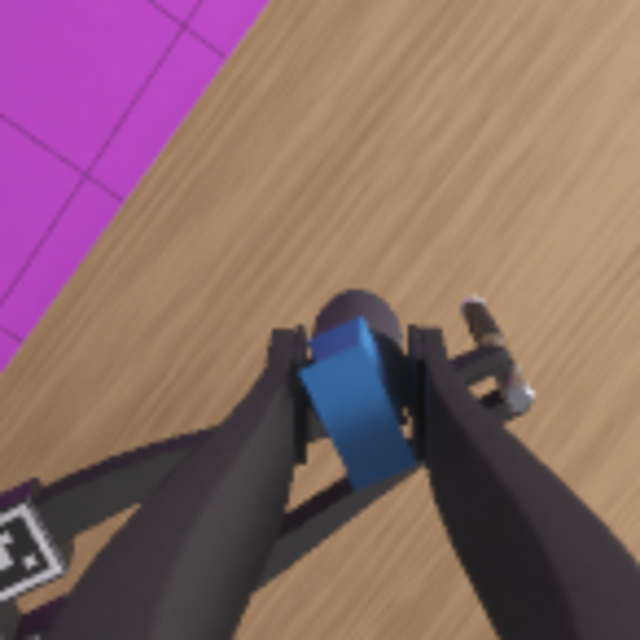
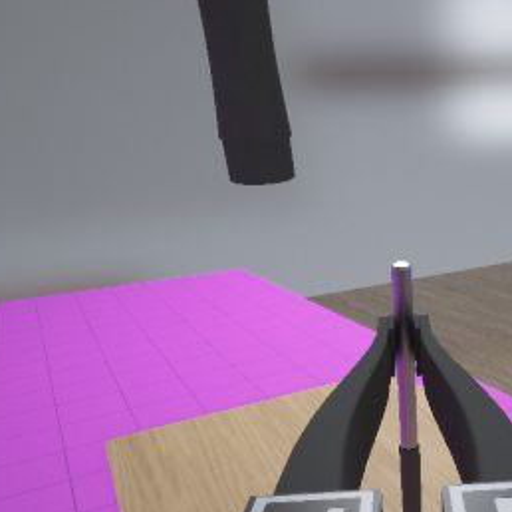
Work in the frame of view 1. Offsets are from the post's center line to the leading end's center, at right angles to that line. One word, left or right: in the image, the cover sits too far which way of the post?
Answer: left
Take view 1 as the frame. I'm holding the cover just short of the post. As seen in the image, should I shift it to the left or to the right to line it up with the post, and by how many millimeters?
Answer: To the right, 31 mm
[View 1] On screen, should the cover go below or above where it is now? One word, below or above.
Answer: below
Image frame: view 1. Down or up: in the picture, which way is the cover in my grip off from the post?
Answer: up
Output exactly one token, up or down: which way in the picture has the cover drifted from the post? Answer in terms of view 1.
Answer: up
